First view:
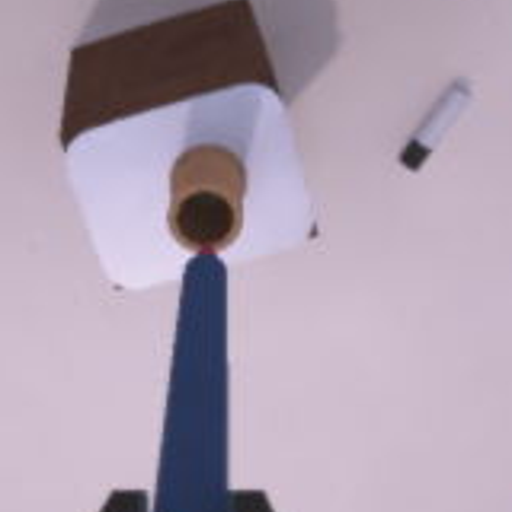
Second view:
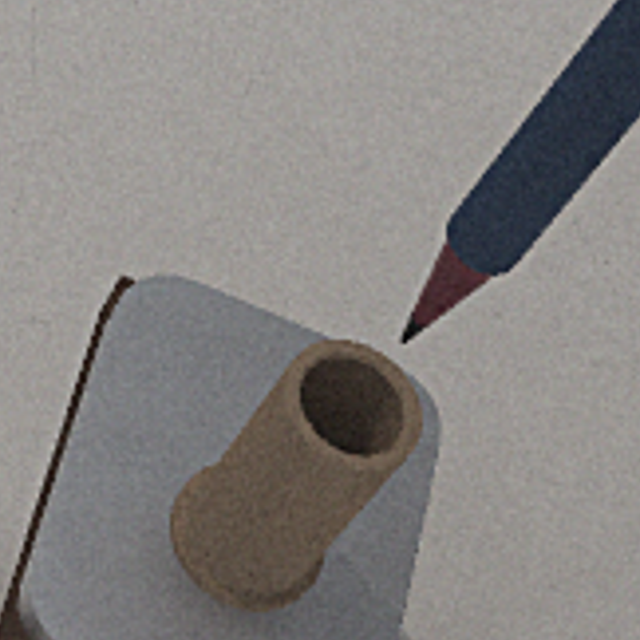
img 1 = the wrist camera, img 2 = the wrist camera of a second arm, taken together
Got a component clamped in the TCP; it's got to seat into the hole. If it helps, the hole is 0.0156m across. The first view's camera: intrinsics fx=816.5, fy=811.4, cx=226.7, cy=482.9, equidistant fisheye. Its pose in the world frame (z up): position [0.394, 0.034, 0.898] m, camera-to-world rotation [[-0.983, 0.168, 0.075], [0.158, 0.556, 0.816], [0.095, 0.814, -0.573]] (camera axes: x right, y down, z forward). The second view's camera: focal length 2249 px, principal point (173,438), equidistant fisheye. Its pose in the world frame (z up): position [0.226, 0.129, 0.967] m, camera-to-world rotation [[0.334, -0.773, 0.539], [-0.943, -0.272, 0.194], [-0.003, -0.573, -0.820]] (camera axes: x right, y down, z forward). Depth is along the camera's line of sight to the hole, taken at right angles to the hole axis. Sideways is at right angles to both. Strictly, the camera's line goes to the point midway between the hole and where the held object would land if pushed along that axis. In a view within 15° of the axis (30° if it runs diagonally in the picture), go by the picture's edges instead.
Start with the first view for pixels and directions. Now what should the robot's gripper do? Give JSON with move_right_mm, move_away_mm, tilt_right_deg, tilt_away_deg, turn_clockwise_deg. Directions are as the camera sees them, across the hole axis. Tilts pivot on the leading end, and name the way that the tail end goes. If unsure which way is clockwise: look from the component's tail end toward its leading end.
{"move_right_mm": -1.1, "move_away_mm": -0.2, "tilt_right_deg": 0, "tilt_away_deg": 0, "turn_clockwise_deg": 0}
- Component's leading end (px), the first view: (207,240)
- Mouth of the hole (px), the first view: (205,218)
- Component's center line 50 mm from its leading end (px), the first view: (202,321)
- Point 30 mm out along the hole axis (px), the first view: (202,255)
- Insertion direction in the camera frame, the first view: [0.00, -0.58, 0.81]
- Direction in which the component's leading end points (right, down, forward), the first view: [0.00, -0.58, 0.81]
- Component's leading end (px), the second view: (403,340)
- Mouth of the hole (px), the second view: (354,403)
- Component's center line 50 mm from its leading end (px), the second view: (582,117)
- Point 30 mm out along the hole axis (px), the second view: (446,288)
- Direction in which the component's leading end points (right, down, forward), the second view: [-0.33, 0.47, 0.82]
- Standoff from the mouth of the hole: 18.2 mm
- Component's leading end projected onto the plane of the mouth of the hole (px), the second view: (349,407)
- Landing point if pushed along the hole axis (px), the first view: (209,219)
